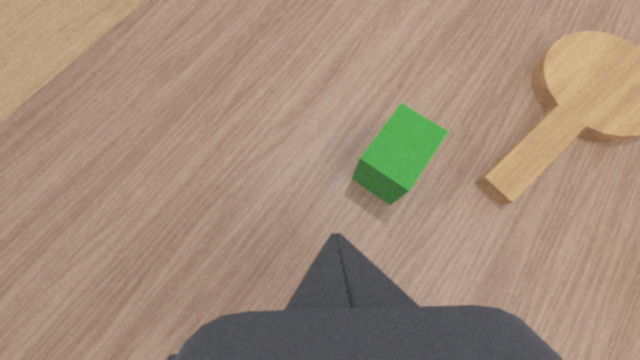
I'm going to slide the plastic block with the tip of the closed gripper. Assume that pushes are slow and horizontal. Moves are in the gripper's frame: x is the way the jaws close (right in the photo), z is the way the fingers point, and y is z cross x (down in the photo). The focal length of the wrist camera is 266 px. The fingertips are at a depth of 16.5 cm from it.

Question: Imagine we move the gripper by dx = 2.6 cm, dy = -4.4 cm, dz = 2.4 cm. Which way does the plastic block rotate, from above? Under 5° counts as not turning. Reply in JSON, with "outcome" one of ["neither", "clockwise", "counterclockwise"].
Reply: {"outcome": "clockwise"}

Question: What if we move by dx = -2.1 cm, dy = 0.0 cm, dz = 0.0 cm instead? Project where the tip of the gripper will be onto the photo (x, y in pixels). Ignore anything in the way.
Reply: (301, 243)

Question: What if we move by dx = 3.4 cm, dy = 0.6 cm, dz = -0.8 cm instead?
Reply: (393, 256)

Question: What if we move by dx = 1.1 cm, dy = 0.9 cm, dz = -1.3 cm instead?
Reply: (355, 265)

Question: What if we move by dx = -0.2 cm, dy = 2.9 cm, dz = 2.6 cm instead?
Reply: (331, 264)

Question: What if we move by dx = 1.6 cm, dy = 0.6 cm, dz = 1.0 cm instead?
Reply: (359, 244)

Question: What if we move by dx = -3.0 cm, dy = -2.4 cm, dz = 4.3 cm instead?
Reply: (291, 188)
